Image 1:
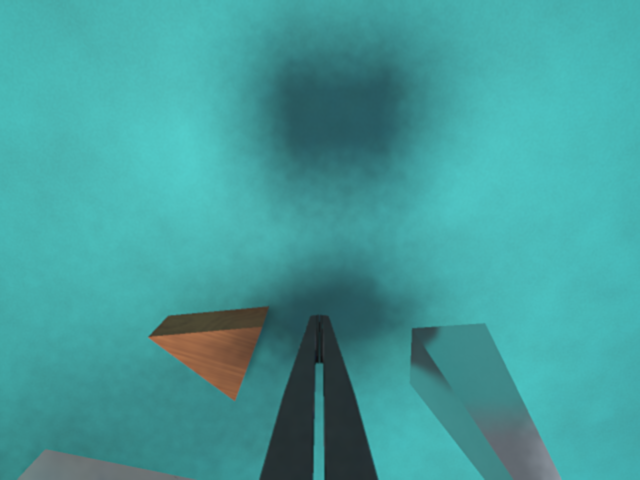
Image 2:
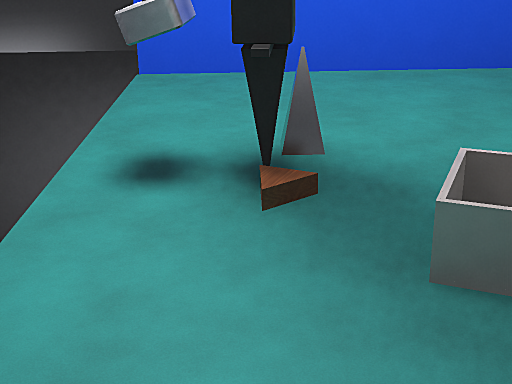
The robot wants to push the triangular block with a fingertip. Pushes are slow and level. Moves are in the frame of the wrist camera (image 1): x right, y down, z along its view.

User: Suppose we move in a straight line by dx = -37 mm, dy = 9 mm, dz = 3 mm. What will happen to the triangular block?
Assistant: It slides, and turns counterclockwise by about 20° (seen from above).

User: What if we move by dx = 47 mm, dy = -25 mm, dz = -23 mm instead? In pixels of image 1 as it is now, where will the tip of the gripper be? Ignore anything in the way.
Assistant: (449, 269)

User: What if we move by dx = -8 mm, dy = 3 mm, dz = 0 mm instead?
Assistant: (302, 325)

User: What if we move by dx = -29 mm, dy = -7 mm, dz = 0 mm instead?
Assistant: (254, 301)

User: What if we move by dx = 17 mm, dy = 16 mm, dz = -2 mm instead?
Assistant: (357, 355)
